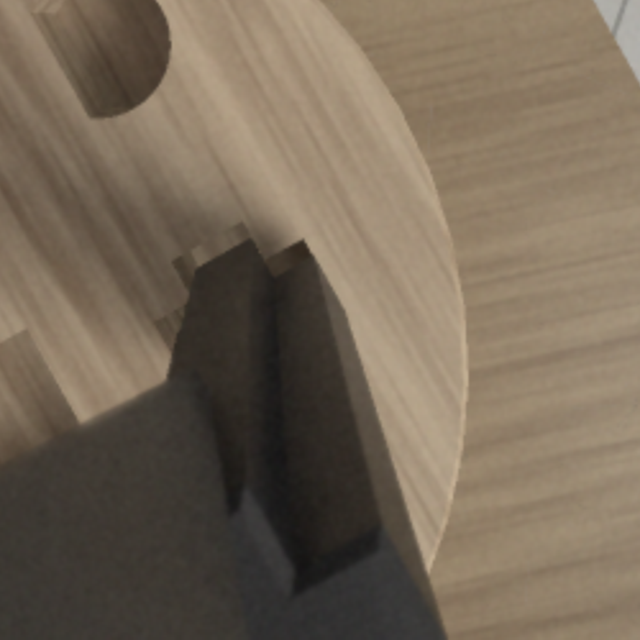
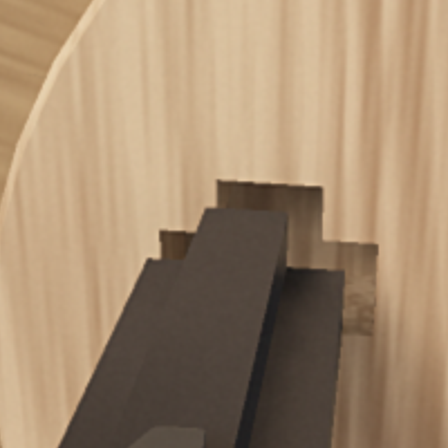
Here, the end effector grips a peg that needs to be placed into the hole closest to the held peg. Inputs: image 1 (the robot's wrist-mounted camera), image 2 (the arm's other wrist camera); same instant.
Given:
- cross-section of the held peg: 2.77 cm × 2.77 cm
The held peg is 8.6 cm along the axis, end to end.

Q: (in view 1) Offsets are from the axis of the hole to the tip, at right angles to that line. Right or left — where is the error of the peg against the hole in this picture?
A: Right

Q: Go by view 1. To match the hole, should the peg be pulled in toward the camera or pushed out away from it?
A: Pushed out

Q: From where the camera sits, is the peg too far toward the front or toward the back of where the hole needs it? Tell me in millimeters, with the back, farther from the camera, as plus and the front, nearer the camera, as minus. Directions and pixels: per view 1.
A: -1 mm

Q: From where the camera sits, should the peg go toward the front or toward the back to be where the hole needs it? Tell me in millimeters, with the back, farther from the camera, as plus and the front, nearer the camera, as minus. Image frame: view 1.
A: +1 mm
